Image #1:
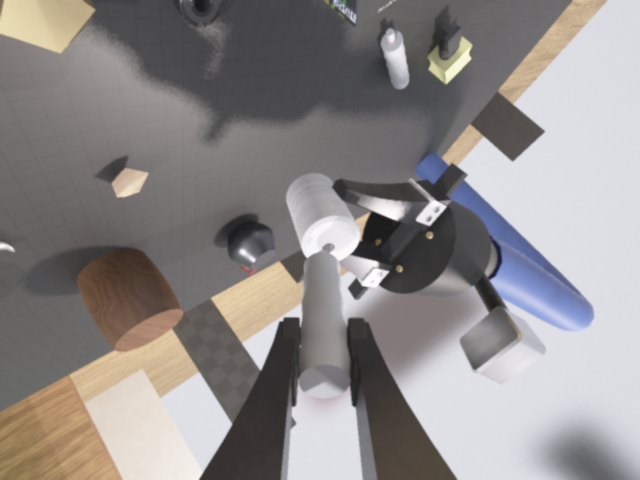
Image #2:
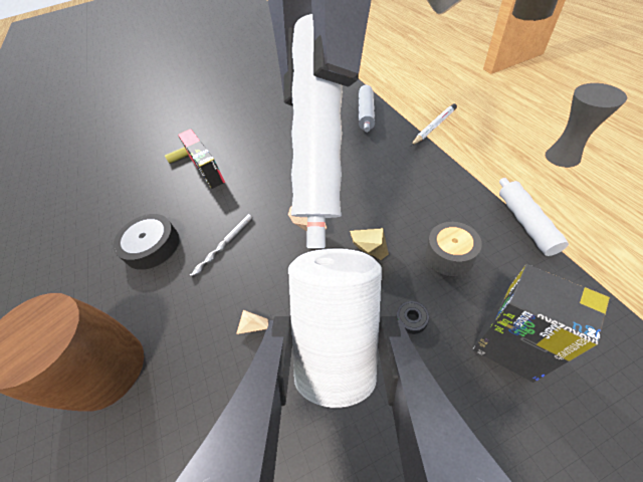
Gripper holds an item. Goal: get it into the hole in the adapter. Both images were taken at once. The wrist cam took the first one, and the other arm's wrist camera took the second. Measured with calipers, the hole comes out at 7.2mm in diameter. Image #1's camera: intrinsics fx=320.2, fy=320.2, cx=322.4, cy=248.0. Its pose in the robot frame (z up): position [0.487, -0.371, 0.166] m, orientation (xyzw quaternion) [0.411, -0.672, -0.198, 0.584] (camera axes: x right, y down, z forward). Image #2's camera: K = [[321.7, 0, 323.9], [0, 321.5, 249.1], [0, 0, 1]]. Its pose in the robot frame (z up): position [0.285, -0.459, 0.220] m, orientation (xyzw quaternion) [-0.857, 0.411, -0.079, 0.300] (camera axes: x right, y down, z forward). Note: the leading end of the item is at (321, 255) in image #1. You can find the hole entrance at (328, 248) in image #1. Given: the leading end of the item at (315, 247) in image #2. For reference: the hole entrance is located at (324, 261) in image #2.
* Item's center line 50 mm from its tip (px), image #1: (323, 322)
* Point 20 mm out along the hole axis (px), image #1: (339, 274)
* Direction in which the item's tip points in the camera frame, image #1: [-0.01, -0.50, 0.86]
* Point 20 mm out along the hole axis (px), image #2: (323, 204)
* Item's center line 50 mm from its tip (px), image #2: (317, 107)
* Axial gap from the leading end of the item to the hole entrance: 3.9 mm
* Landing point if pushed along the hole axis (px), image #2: (316, 258)
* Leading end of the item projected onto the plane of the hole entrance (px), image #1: (319, 250)
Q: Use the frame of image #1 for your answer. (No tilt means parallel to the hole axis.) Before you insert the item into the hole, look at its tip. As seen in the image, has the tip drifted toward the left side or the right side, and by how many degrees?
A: The right side, 10.0 degrees
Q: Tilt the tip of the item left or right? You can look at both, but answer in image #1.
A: Left
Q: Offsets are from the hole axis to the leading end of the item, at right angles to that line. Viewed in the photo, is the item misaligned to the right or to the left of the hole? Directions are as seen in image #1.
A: Left
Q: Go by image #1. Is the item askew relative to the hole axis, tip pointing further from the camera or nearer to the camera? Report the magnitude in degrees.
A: Further, 14.2°
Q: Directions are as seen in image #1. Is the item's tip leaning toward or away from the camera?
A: It's leaning away from the camera.
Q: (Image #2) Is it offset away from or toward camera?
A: Away
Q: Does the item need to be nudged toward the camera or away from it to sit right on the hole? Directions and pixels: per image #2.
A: Toward it
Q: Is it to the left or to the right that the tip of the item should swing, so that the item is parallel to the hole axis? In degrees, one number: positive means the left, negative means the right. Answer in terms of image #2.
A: -1.4
